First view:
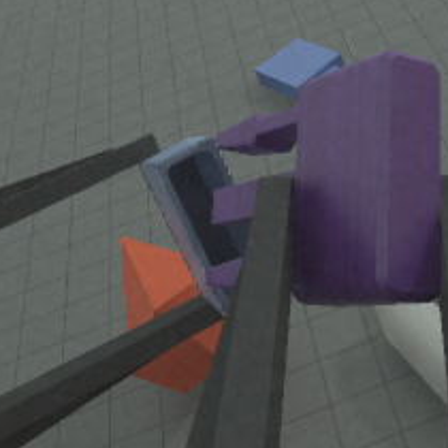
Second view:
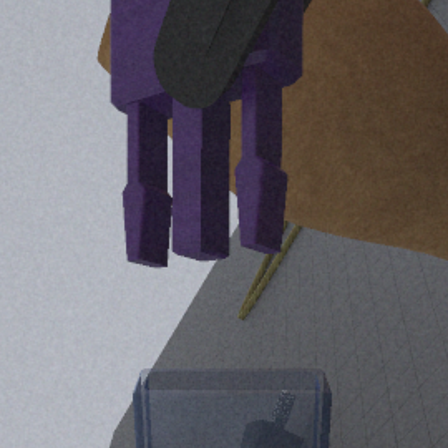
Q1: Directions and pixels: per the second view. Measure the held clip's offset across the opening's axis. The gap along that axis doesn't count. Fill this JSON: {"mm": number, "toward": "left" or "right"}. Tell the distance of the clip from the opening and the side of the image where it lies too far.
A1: {"mm": 4.6, "toward": "left"}

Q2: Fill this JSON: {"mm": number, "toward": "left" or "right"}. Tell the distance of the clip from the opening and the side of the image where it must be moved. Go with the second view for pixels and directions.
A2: {"mm": 4.6, "toward": "right"}

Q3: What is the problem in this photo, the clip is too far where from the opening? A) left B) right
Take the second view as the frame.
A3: A

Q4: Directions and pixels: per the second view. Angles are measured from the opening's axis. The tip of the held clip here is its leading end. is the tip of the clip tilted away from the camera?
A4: no

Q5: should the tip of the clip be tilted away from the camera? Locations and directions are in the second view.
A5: yes

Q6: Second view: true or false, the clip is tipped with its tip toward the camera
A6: true
